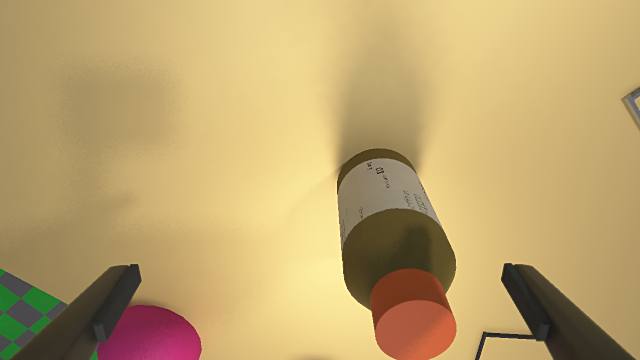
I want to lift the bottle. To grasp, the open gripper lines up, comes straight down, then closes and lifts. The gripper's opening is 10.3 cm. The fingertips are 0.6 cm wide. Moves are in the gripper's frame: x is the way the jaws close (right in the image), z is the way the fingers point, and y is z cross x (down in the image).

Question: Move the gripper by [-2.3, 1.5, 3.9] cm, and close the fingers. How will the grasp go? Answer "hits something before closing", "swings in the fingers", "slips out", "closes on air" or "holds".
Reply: hits something before closing

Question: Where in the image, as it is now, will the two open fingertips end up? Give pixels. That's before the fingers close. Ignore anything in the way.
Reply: [125, 241] and [397, 240]
